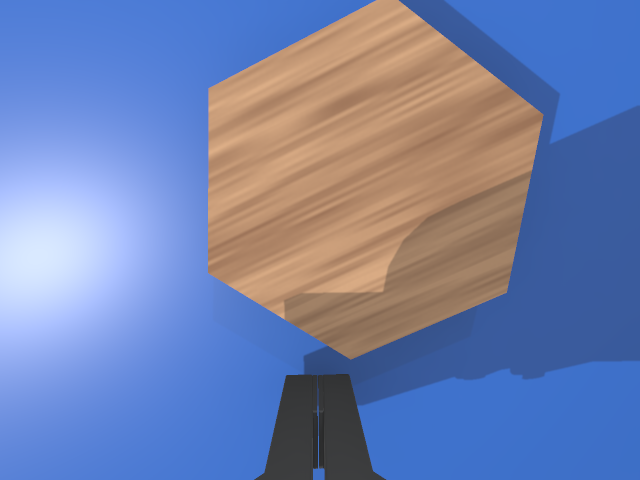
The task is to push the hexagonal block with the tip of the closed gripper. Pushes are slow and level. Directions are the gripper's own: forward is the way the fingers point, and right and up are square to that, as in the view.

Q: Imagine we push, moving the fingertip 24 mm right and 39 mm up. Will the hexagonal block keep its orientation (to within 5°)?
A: No

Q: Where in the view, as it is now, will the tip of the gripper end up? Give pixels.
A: (420, 252)

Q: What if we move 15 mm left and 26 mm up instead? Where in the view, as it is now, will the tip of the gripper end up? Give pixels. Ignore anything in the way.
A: (252, 306)

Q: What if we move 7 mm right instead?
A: (344, 401)
